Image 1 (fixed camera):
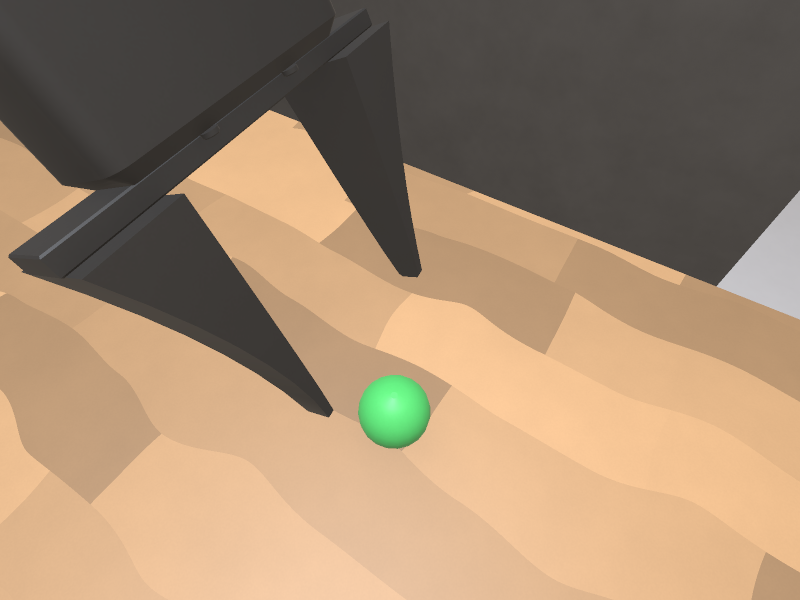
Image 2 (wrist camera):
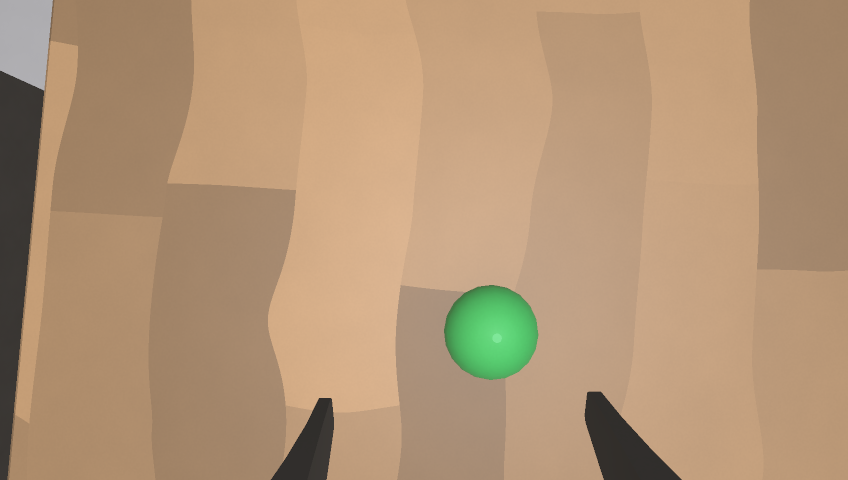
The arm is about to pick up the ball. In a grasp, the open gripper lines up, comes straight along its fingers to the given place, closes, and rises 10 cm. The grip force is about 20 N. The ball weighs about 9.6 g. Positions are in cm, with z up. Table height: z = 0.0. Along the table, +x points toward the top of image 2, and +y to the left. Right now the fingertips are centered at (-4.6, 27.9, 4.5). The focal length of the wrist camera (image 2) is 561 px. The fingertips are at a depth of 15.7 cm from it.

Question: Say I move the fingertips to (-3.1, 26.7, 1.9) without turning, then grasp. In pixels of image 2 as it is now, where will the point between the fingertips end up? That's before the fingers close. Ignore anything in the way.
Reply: (492, 340)

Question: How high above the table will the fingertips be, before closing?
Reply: 1.9 cm

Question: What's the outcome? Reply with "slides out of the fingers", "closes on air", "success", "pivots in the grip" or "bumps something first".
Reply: success

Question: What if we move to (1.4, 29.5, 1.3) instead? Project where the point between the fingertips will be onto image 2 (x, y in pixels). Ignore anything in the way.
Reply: (408, 205)
